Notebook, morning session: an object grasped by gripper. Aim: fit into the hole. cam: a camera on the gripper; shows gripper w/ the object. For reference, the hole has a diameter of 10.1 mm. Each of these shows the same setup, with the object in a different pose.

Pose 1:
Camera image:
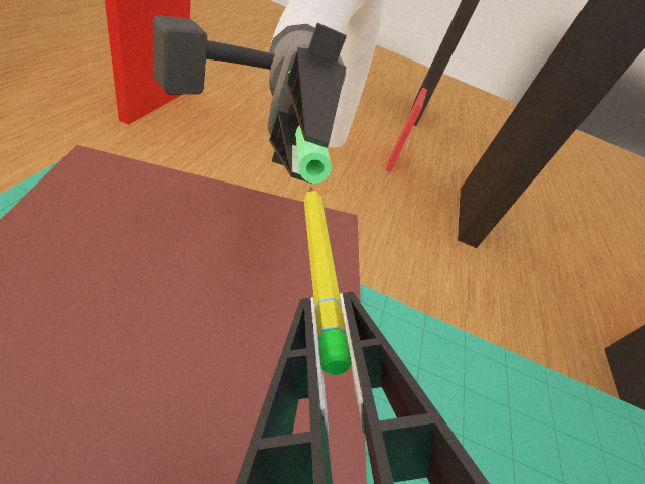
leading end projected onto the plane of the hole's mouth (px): (308, 169)
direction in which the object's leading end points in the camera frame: [-0.09, -0.57, 0.81]

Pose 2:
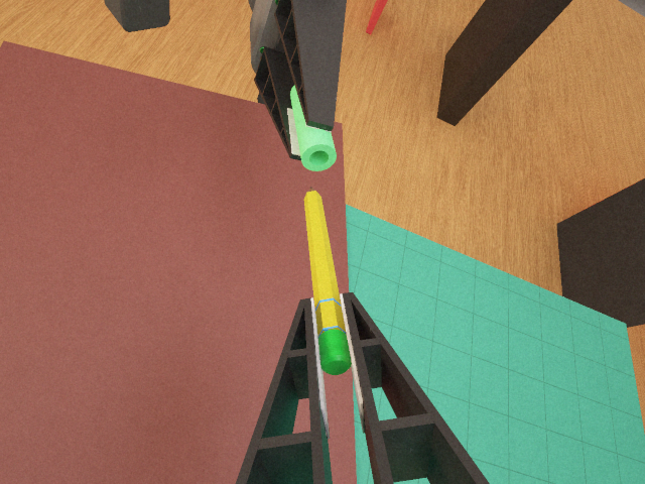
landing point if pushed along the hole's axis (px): (307, 169)
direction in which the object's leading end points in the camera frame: [-0.09, -0.57, 0.81]

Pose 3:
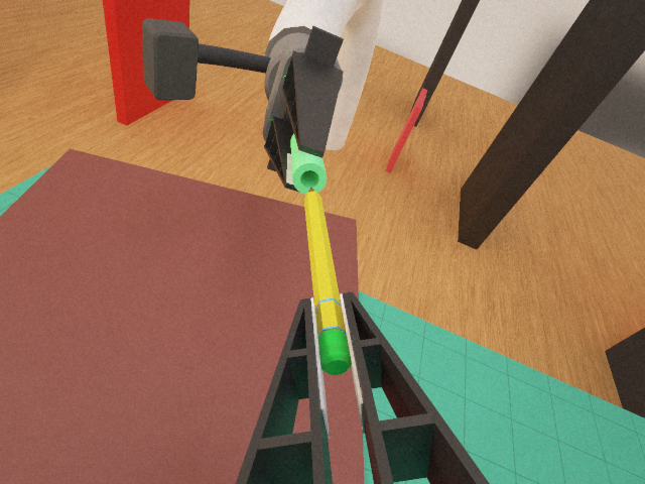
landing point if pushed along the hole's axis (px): (309, 178)
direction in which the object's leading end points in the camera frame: [-0.09, -0.57, 0.81]

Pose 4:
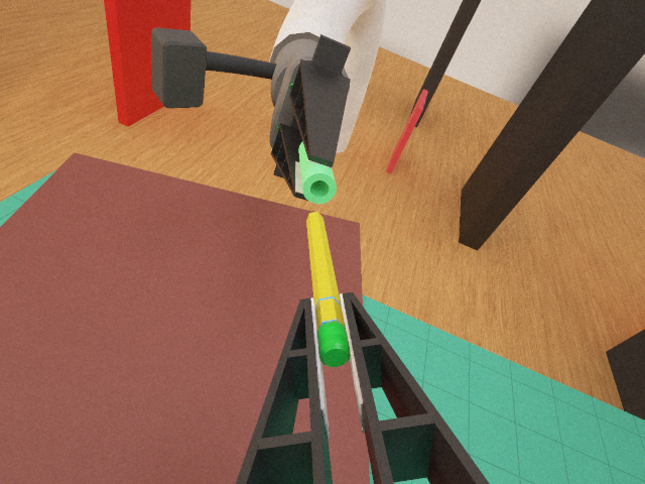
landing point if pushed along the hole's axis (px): (312, 202)
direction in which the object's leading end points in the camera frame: [-0.08, -0.44, 0.89]

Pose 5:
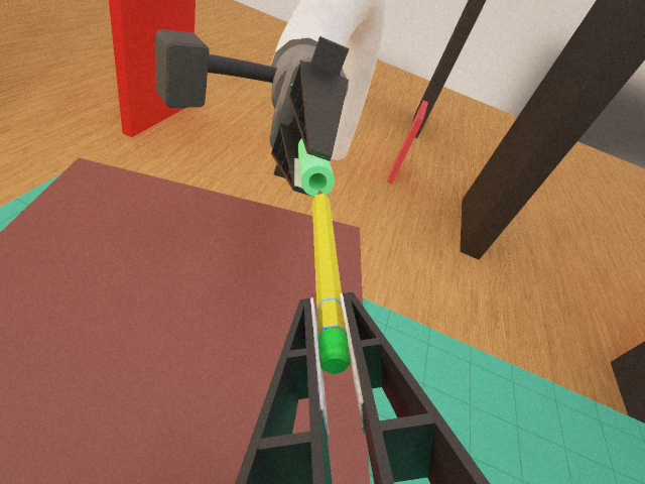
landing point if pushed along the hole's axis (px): (317, 179)
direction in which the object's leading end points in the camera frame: [-0.05, -0.56, 0.83]

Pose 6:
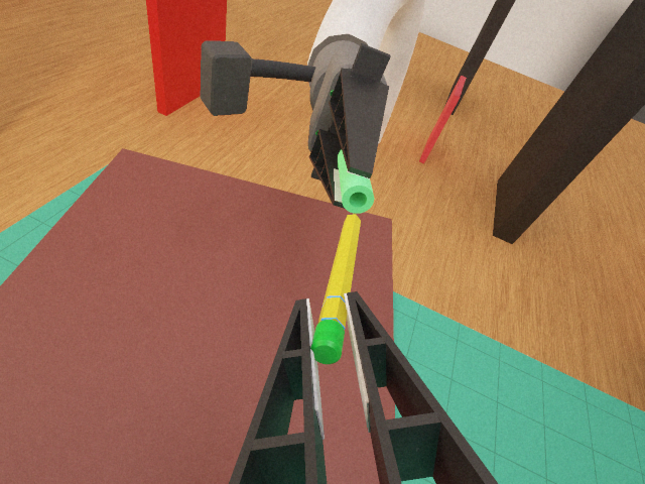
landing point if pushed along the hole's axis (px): (351, 198)
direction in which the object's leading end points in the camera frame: [0.14, -0.42, 0.90]

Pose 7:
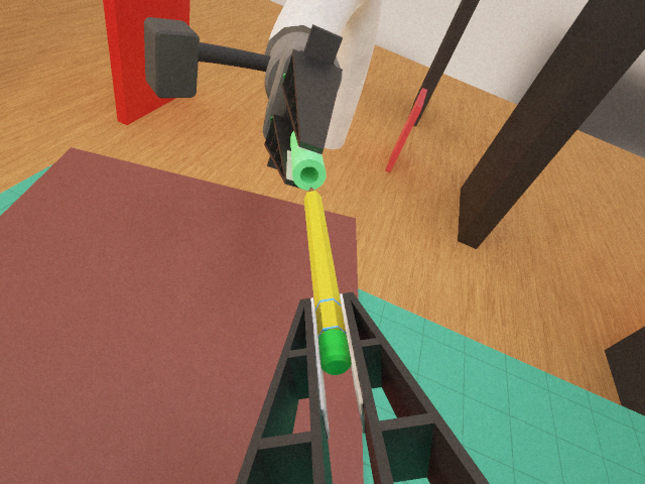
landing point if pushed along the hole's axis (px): (309, 175)
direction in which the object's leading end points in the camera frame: [-0.09, -0.57, 0.81]

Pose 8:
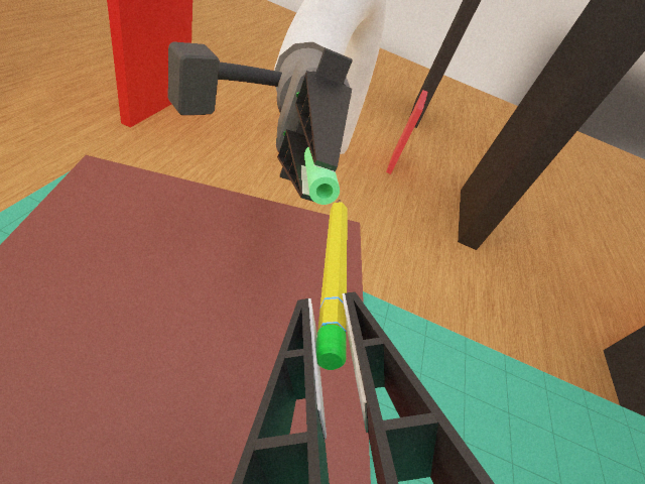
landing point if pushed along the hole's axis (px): (333, 178)
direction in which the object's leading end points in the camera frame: [0.06, -0.50, 0.86]
